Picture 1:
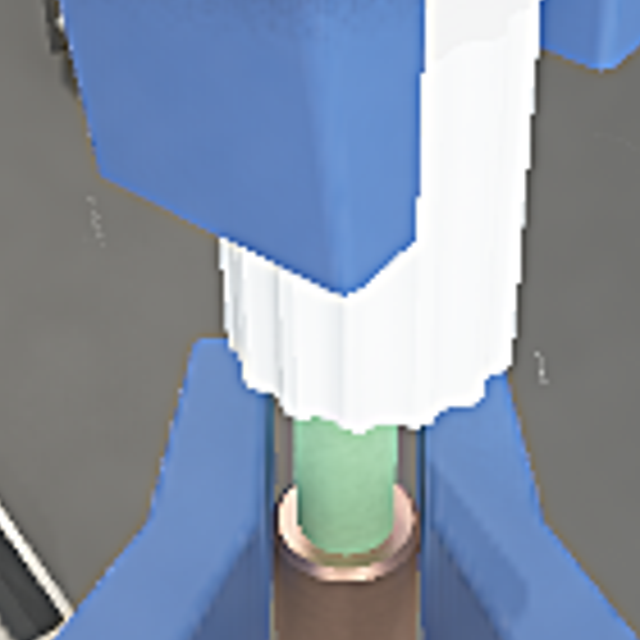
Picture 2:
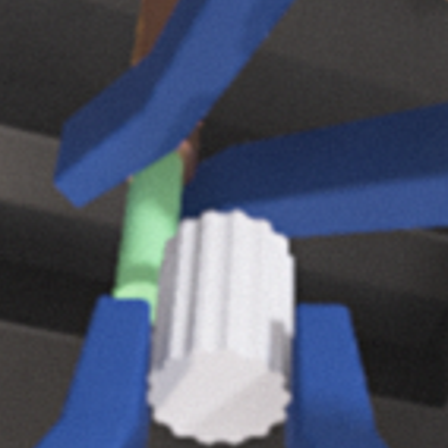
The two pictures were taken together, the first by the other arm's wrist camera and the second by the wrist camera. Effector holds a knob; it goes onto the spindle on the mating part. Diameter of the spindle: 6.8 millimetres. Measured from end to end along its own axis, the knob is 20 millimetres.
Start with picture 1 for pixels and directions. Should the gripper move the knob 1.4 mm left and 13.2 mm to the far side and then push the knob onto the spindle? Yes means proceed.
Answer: Yes. It's already straight, so go ahead.
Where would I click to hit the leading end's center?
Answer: (371, 331)
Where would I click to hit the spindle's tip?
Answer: (346, 202)
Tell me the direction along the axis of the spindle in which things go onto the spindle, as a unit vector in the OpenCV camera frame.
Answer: [0.00, 0.69, 0.73]
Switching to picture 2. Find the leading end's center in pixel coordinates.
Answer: (226, 261)
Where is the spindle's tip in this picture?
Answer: (142, 304)
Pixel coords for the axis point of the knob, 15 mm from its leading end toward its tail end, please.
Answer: (220, 358)
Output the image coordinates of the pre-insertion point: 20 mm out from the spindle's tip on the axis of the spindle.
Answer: (129, 430)
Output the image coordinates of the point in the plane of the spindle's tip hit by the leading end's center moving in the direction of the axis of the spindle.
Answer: (226, 249)
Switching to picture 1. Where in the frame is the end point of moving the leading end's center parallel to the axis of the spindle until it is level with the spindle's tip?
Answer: (370, 360)
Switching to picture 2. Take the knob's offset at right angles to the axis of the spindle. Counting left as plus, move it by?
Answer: 9.3 mm
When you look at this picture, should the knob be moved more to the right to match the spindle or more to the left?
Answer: left
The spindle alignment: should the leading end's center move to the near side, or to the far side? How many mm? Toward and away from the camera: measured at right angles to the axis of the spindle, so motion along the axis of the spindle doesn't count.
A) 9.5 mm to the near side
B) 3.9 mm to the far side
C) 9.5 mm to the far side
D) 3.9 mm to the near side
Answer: C
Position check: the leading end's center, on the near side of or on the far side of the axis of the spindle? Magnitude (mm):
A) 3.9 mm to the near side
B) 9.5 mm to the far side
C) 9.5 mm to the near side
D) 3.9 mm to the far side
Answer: C
